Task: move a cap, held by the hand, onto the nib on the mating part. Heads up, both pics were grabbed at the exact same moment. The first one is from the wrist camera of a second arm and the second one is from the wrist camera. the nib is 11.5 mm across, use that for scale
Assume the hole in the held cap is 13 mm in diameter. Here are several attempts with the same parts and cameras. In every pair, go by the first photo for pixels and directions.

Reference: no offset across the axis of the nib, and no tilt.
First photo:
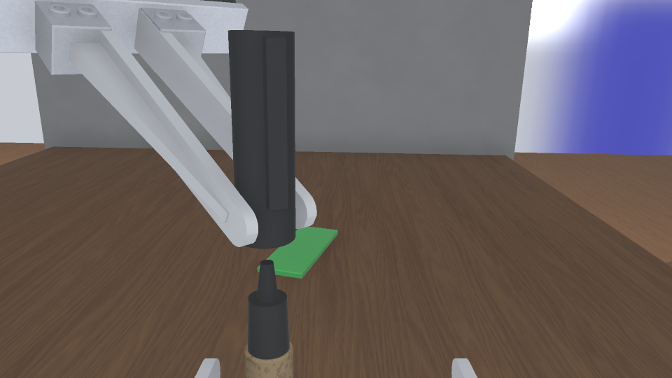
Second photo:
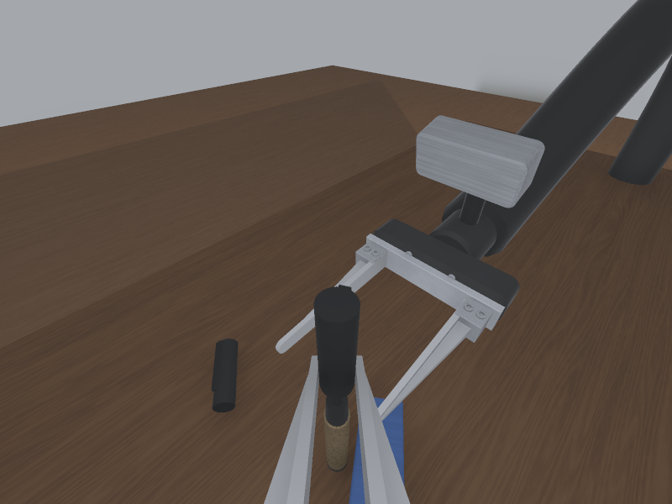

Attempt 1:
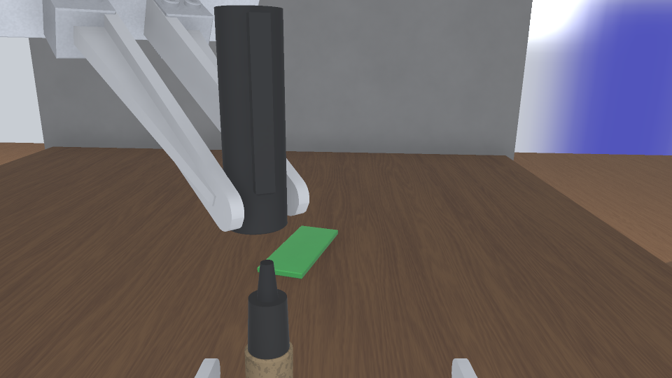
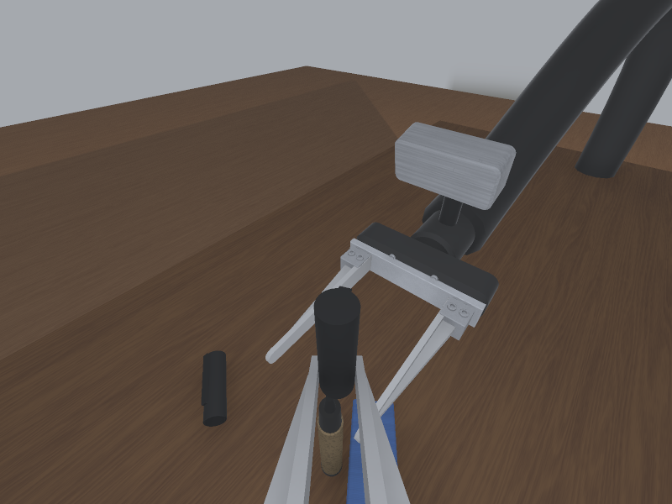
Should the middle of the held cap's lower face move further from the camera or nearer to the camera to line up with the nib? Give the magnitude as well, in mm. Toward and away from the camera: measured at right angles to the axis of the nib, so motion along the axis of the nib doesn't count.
3 mm further
